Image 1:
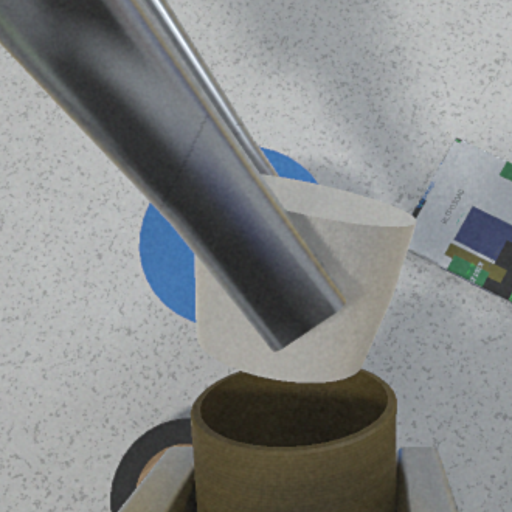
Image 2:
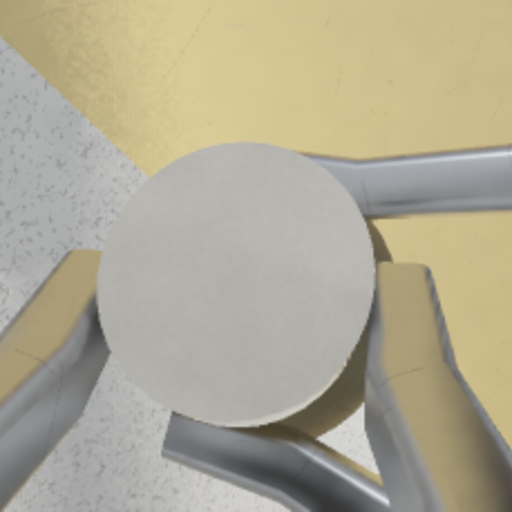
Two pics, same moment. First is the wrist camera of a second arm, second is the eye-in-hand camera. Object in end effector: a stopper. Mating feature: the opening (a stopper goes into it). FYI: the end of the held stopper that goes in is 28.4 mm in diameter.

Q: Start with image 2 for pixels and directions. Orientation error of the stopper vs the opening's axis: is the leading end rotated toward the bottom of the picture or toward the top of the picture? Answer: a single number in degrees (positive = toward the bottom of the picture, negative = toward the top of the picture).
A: +13

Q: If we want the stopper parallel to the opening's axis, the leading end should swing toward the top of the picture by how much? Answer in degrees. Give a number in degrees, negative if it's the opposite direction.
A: +13

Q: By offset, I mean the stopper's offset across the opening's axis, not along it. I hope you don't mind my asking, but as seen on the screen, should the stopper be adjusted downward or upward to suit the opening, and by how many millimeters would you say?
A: Upward, 2.2 mm

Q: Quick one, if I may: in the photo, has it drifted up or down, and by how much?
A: Down, 2.2 mm
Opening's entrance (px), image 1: [295, 399]
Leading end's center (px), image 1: [281, 345]
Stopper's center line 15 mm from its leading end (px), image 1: [301, 247]
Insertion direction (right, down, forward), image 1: [-0.01, 0.97, 0.24]
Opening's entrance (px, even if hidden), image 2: [231, 301]
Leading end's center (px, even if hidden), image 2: [253, 318]
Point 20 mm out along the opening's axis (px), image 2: [210, 299]
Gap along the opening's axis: 10.8 mm
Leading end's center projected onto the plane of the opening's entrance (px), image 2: [261, 317]
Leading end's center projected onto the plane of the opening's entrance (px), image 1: [284, 412]

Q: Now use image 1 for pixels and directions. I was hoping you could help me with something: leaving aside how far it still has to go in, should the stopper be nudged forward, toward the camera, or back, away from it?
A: back
